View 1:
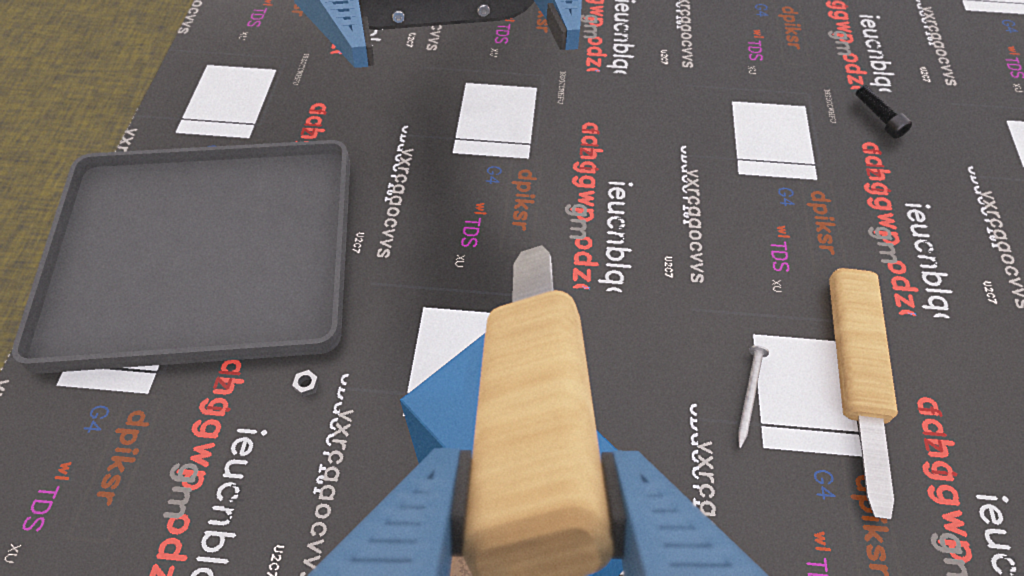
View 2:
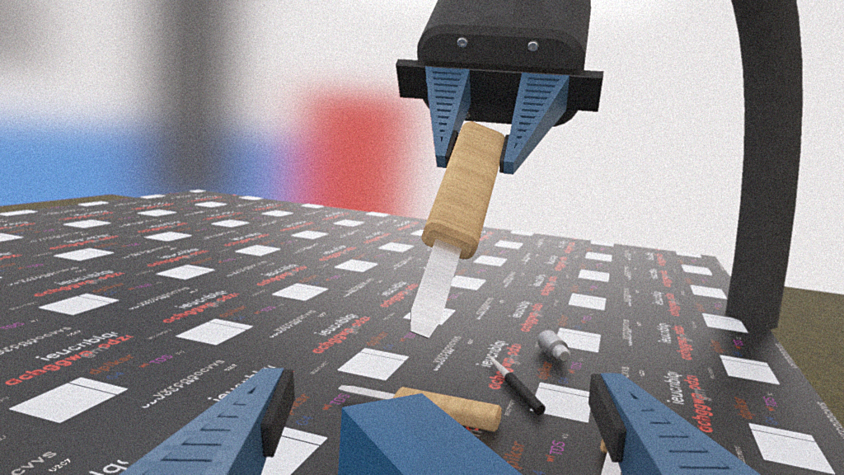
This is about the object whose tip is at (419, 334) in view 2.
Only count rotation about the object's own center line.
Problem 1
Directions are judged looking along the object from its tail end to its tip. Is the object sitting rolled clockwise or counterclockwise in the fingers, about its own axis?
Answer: counterclockwise
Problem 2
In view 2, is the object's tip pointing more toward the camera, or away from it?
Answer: toward
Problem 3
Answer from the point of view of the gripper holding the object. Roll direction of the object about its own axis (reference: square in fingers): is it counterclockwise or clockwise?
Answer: counterclockwise
